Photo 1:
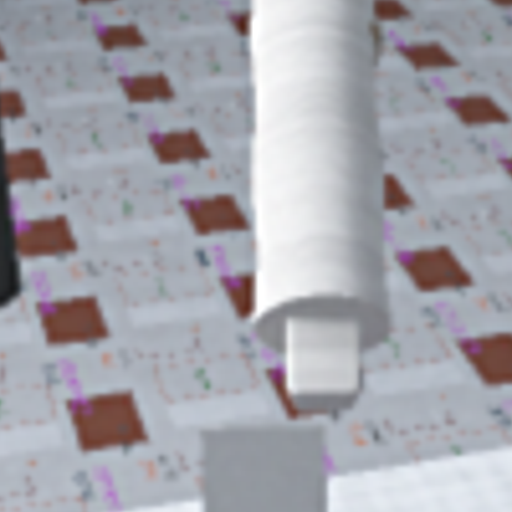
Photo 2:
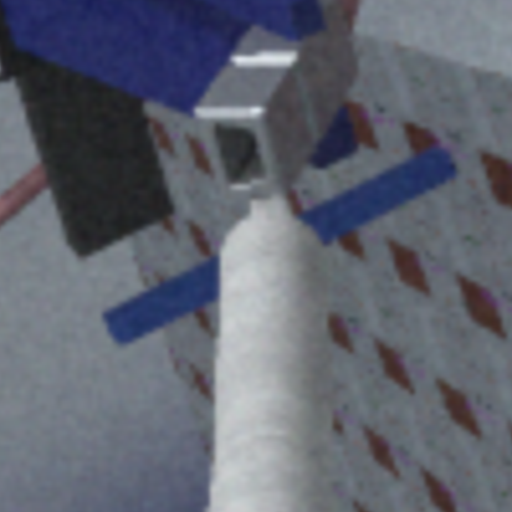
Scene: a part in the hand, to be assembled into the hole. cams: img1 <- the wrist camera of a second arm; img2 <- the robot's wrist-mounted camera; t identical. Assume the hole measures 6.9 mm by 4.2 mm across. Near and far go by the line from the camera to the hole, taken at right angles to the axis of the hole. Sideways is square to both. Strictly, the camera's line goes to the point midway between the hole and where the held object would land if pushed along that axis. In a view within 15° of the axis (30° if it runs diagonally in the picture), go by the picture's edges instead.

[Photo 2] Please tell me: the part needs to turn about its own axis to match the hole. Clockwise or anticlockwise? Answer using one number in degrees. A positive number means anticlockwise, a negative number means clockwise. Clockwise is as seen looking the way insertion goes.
1
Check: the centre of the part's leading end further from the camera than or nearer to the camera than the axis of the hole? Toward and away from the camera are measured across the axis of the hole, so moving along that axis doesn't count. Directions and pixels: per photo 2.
Further
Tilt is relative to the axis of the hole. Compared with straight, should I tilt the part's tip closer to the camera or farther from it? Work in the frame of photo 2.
Closer to the camera.
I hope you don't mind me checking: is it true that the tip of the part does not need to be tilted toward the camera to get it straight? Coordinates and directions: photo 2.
No
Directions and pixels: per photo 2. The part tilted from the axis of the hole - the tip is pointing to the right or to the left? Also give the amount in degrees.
16° left
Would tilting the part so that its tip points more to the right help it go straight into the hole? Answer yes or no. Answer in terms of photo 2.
yes
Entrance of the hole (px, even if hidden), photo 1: x=262, y=430
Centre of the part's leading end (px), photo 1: x=325, y=401
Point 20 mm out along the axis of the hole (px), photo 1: x=255, y=189
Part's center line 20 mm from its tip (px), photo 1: x=319, y=207
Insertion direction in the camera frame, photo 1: [0.03, 1.00, -0.05]
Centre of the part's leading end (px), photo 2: x=275, y=221
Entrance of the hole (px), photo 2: x=239, y=156
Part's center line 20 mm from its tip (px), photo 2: x=274, y=358
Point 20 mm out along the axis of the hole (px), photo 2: x=155, y=289
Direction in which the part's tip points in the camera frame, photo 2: [-0.01, -0.36, 0.93]
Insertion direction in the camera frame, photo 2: [0.33, -0.40, 0.85]
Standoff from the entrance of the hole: 2.8 mm
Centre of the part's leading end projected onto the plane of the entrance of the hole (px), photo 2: x=285, y=203
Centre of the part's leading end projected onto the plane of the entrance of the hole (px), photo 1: x=326, y=435
